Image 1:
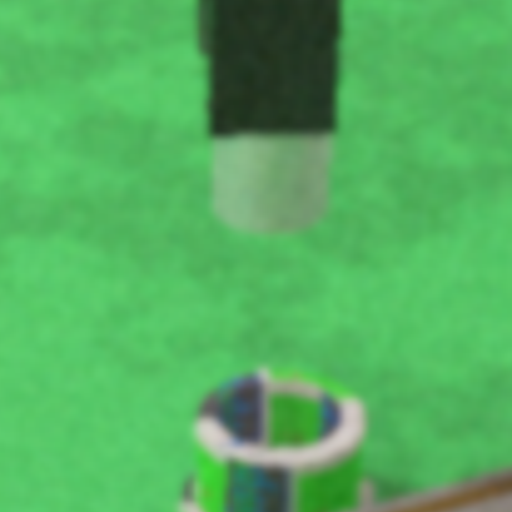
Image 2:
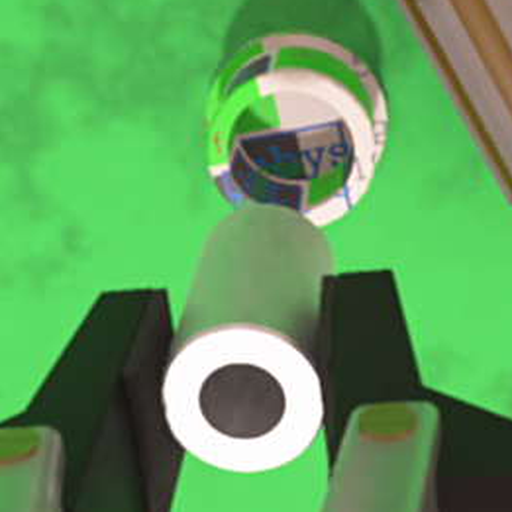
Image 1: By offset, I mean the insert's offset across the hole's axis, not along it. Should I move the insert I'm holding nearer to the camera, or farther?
I should move it nearer.
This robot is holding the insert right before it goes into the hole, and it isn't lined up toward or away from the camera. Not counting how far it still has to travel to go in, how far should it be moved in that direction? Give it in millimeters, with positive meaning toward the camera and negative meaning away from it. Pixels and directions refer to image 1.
+0.9 mm
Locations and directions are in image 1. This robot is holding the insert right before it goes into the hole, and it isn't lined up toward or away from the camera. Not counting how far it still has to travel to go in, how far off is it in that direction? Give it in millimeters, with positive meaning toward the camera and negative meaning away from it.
-0.9 mm
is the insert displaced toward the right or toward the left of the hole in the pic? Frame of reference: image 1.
toward the left
